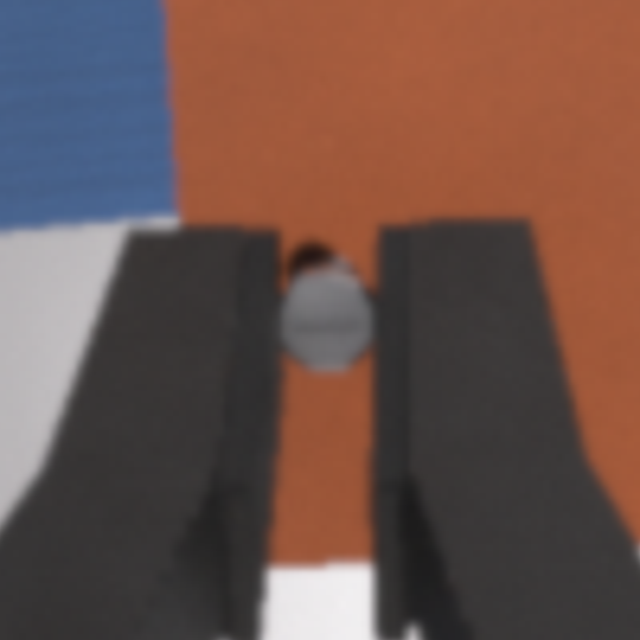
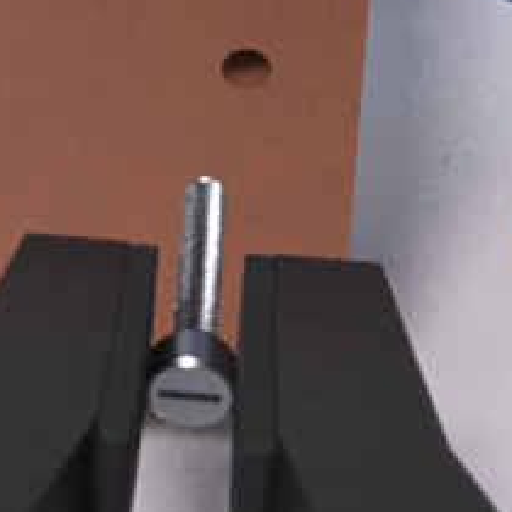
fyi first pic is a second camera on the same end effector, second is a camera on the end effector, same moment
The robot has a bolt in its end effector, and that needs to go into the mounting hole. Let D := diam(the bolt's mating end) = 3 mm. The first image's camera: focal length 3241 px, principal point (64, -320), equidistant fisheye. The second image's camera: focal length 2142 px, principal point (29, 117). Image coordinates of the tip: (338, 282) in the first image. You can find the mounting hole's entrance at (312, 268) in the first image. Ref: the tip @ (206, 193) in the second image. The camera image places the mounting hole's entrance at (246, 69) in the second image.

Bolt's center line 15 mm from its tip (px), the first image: (330, 310)
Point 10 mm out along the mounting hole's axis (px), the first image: (306, 284)
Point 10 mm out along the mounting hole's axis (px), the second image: (241, 147)
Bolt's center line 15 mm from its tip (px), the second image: (195, 333)
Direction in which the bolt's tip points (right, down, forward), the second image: [0.12, -0.58, 0.81]
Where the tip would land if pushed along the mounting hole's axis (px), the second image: (216, 74)
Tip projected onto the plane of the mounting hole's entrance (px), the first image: (346, 258)
